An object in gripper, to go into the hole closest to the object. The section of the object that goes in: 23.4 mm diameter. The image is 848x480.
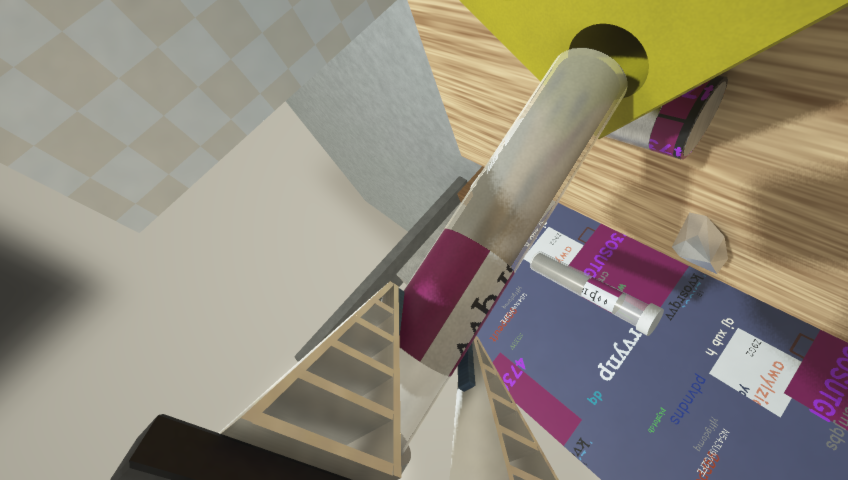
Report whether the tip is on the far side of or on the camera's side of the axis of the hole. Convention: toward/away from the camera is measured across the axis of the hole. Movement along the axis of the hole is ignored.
far side

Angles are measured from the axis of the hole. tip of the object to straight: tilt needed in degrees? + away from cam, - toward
+4°

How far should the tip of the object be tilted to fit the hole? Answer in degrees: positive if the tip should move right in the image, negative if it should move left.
+8°

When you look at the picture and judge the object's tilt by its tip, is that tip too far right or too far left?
The tip is too far left.

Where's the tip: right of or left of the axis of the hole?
left

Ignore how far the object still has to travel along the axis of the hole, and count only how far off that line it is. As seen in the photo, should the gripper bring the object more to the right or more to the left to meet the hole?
It should bring it more to the right.

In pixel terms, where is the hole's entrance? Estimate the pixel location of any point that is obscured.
(605, 64)

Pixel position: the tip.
(589, 77)

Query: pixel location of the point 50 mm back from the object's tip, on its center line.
(504, 210)

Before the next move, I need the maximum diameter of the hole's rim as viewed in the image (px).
84 px

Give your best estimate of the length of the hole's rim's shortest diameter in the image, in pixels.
72 px

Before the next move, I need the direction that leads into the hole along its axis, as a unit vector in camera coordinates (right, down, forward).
[0.66, -0.73, 0.18]

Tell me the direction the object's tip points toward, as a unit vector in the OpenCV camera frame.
[0.55, -0.83, 0.12]

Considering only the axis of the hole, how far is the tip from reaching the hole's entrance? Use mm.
3 mm

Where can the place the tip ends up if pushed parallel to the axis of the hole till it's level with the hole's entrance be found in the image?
(594, 70)

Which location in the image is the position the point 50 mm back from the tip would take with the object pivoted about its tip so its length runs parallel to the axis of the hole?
(487, 192)
